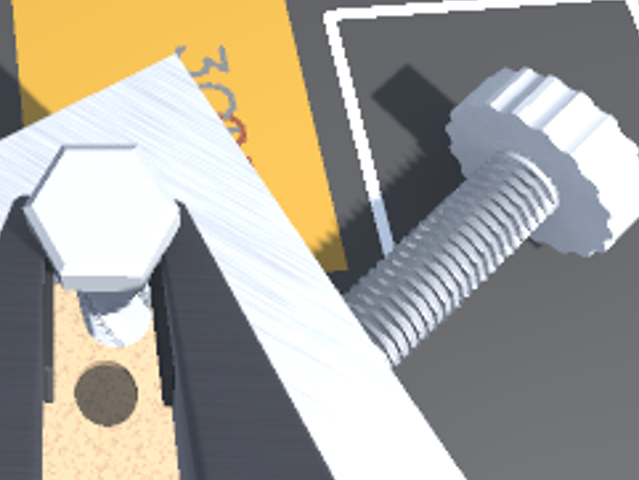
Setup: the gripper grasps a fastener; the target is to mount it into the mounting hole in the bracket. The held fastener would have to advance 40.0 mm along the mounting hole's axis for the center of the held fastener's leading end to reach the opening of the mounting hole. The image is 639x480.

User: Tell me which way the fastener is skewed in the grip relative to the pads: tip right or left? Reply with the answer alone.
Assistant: right
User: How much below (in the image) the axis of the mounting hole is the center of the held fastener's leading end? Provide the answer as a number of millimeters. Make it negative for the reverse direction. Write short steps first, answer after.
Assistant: Tip at (117, 312), mounting hole at (106, 392)
Gap along the axis ≈ 40.0 mm
Pushed straight in, it lands at (105, 384)
Its miss has a component of 8.7 px up in the image
Scale that way ≈ 6.31 px/mm
Offset = 8.7 / 6.31 = 1.4 mm
=> -1.4
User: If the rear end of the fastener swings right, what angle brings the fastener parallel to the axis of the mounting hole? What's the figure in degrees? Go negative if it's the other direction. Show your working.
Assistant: Tip at (117, 312)
30 mm back along its center line: (105, 240)
If it were straight, that would be at (129, 239)
The difference has a component of 23.7 px left
At about 8.23 px/mm, that's 23.7 / 8.23 = 2.9 mm
Its rear end leans asin(2.9 / 30) = 6° that way, so its tip points right
=> 6
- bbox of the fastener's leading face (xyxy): [83, 279, 151, 347]
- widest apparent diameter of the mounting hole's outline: 67 px
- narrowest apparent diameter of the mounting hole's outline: 62 px
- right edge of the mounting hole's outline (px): (137, 392)
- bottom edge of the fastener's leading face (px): (119, 347)
